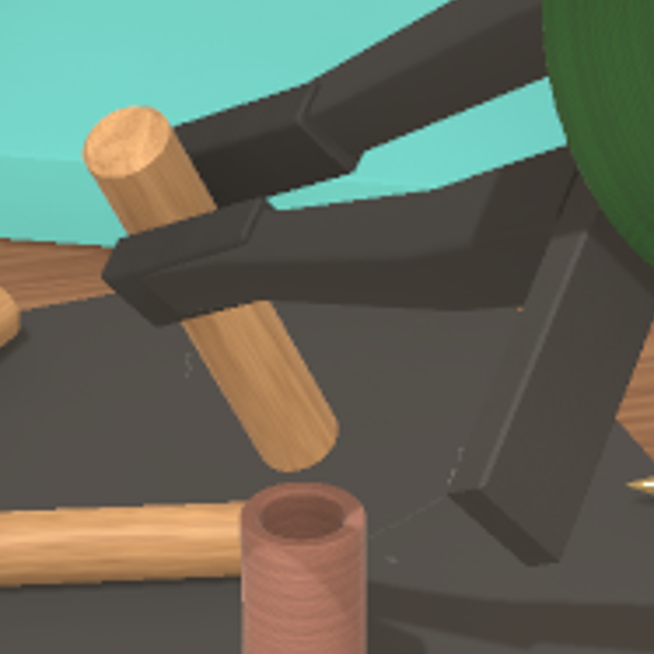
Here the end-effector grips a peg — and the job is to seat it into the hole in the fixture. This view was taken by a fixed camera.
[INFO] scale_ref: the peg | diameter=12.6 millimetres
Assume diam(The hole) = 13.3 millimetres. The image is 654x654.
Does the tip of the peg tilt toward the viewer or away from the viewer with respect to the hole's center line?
away

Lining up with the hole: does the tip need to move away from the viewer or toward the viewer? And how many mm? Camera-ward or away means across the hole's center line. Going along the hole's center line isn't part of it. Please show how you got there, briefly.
Tip at x=301, y=442, hole at x=302, y=513
Gap along the axis ≈ 14.3 mm
Pushed straight in, it lands at x=302, y=521
Its miss has a component of 8.0 px toward the viewer
Scale that way ≈ 3.51 px/mm
Offset = 8.0 / 3.51 = 2.3 mm
So: 2.3 mm away

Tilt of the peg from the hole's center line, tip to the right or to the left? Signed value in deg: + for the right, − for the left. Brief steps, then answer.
Tip at x=301, y=442
50 mm back along its center line: x=178, y=231
If it were straight, that would be at x=295, y=143
The difference has a component of 117.9 px to the left
At about 7.12 px/mm, that's 117.9 / 7.12 = 16.6 mm
Its top leans asin(16.6 / 50) = 19° that way, so its tip points to the right
So: 19

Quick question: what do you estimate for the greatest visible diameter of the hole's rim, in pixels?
86

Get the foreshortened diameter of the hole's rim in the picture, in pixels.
46

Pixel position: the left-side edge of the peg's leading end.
x=269, y=449

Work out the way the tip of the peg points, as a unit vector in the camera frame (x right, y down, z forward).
[0.27, 0.55, 0.79]
